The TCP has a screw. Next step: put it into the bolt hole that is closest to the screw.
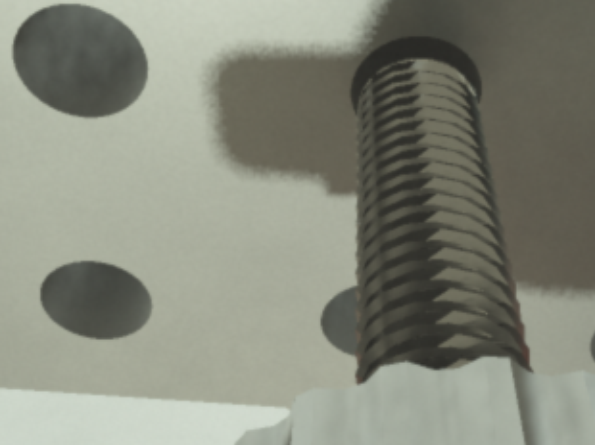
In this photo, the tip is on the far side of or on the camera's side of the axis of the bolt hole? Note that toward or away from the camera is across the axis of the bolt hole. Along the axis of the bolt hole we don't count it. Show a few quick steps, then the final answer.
Tip at (416, 105), bolt hole at (416, 92)
Gap along the axis ≈ 1.2 mm
Pushed straight in, it lands at (416, 100)
Its miss has a component of 8.0 px away from the camera
Scale that way ≈ 6.3 px/mm
Offset = 8.0 / 6.3 = 1.3 mm
So: Far side
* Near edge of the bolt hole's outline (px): (409, 36)
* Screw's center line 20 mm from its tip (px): (426, 207)
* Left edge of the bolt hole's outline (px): (351, 100)
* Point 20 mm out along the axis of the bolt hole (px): (427, 191)
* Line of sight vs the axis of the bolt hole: 34 deg
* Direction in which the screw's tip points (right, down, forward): [0.01, -0.54, 0.84]
